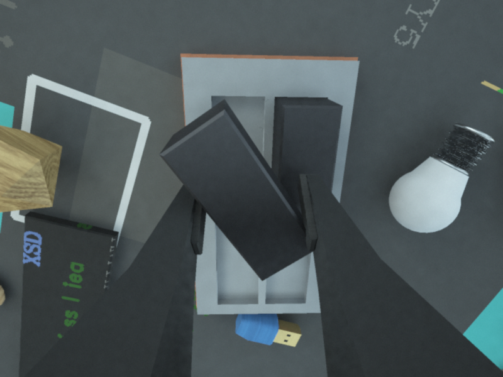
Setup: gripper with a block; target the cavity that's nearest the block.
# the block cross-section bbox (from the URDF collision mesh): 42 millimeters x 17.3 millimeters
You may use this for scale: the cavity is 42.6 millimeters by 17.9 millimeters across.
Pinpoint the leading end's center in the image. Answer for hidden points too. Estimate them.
(241, 175)
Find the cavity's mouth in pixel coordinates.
(238, 157)
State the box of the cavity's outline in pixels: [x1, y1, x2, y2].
[211, 95, 265, 211]
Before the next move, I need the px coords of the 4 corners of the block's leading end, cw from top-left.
(177, 134), (223, 102), (297, 211), (255, 237)
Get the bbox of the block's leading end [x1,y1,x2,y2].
[177, 102, 297, 237]
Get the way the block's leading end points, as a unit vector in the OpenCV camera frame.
[-0.08, -0.37, 0.92]
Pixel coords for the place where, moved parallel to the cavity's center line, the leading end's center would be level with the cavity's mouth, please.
(240, 156)
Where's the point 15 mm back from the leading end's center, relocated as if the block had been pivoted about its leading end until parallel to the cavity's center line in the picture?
(241, 196)
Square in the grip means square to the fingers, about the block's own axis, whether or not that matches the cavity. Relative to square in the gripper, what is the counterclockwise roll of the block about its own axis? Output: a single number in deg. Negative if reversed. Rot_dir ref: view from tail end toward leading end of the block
31
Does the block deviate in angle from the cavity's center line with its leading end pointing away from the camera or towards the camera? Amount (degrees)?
1° away
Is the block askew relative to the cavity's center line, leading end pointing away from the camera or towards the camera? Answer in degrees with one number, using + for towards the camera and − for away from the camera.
-1
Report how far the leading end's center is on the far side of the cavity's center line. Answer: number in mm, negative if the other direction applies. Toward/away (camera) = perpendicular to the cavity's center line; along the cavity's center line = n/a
-0.5
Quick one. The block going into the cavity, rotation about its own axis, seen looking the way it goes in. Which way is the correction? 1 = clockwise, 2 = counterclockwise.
1
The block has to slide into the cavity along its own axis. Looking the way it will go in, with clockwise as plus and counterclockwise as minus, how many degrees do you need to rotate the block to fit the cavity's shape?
+34°
